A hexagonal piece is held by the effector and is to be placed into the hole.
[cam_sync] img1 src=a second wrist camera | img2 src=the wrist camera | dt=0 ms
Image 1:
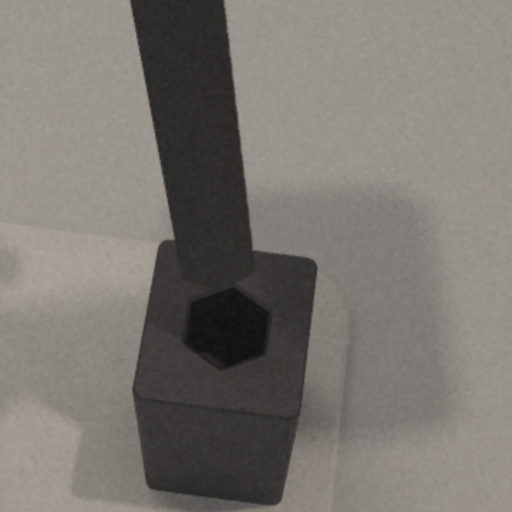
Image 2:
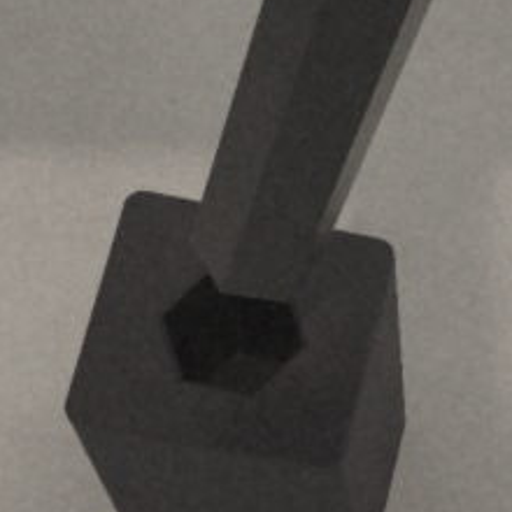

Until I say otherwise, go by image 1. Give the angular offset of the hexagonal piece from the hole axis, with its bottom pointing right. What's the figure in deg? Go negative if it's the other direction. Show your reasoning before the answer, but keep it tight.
Bottom at (218, 262)
30 mm back along its center line: (191, 83)
If it were straight, that would be at (221, 138)
The difference has a component of 32.5 px left
At about 9.23 px/mm, that's 32.5 / 9.23 = 3.5 mm
Its top leans asin(3.5 / 30) = 7° that way, so its bottom points right
Answer: 7
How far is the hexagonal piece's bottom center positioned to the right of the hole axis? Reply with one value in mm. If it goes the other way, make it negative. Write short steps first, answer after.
Bottom at (218, 262), hole at (227, 326)
Gap along the axis ≈ 13.4 mm
Pushed straight in, it lands at (217, 305)
Its miss has a component of 11.0 px left
Scale that way ≈ 7.26 px/mm
Offset = 11.0 / 7.26 = 1.5 mm
Answer: -1.5
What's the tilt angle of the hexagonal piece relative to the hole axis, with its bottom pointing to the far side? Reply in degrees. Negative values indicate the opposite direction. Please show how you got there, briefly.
Bottom at (218, 262)
30 mm back along its center line: (191, 83)
If it were straight, that would be at (221, 138)
The difference has a component of 59.2 px to the far side
At about 7.8 px/mm, that's 59.2 / 7.8 = 7.6 mm
Its top leans asin(7.6 / 30) = 15° that way, so its bottom points to the near side
Answer: -15
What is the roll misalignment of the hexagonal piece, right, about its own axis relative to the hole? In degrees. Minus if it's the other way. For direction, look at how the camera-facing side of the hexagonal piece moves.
11
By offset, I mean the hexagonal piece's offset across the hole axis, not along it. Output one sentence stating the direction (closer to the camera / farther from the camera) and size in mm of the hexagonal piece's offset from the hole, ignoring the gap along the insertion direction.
The hexagonal piece is 3.1 mm farther from the camera.
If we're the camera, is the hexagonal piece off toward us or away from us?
away from us
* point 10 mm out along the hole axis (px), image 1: (228, 295)
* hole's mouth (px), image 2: (232, 327)
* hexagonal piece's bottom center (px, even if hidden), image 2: (255, 250)
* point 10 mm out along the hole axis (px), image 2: (219, 280)
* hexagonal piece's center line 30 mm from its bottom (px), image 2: (333, 37)
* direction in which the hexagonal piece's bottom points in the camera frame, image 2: [-0.33, 0.38, 0.86]
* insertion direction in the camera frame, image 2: [-0.07, 0.31, 0.95]
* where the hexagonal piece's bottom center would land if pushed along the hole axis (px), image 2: (269, 315)
